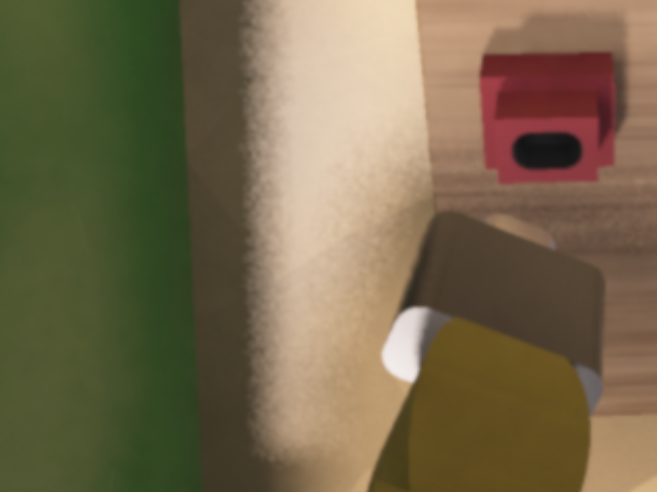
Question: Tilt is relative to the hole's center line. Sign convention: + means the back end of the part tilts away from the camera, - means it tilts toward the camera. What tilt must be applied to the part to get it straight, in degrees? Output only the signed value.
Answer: +7
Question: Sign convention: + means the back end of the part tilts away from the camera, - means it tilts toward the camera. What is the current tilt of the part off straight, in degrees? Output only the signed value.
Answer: -7
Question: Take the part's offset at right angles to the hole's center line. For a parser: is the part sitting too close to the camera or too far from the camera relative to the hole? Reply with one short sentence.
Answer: It is too close to the camera.
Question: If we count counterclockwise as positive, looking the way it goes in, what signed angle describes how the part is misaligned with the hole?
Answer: -25°
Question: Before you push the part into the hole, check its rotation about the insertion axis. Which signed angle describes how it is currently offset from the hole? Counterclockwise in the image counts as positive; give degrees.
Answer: -25°
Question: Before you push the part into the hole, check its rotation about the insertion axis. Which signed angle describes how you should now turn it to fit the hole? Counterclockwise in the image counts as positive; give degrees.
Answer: +25°
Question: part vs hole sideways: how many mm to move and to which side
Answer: 2.6 mm, right
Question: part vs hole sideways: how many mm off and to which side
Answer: 2.6 mm, left
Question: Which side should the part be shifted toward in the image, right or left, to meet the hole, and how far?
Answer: Right, 2.6 mm
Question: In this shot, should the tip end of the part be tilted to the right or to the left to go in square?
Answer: It should be tilted to the left.
